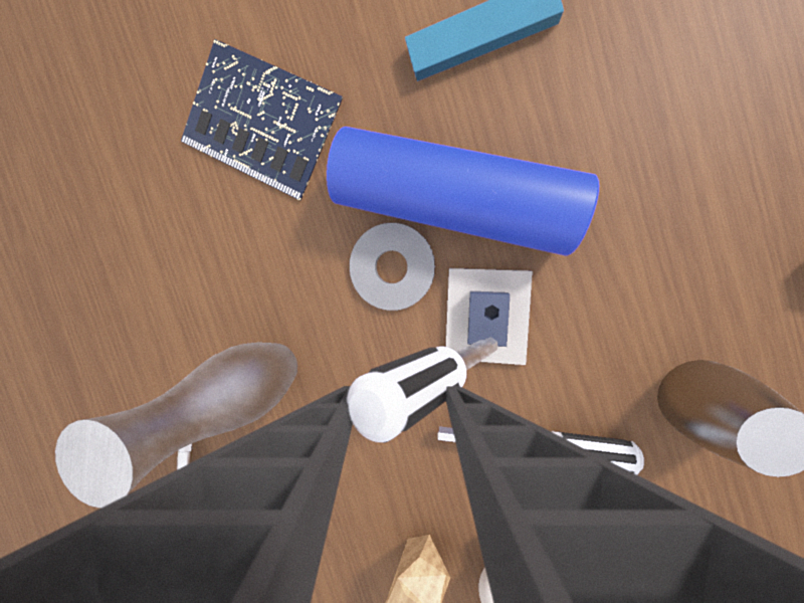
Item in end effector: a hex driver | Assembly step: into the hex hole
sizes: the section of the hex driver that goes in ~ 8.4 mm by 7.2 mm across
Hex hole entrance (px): (491, 312)
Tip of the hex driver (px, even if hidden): (490, 344)
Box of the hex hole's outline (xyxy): [484, 304, 499, 320]
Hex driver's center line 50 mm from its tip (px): (454, 364)
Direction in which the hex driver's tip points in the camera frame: [0.50, -0.04, 0.87]
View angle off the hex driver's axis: 18°
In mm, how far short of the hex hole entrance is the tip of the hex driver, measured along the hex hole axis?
Can't tell exactly when looking along the axis: about 0 to 16 mm. A look from the side would settle it.
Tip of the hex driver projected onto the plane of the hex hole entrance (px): (489, 340)
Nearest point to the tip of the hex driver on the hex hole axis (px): (493, 315)
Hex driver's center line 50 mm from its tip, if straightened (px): (499, 375)
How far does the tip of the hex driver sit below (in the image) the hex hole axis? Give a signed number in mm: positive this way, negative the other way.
15.0
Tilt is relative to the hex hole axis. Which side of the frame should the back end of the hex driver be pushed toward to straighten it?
Right
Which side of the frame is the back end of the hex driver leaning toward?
Left
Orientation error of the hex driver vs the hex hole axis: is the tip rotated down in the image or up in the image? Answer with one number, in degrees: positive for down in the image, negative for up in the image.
3
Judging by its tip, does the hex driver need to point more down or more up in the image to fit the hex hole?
up
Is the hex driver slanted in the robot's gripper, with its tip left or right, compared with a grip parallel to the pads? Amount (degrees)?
Right, 30°
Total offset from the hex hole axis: 15.0 mm
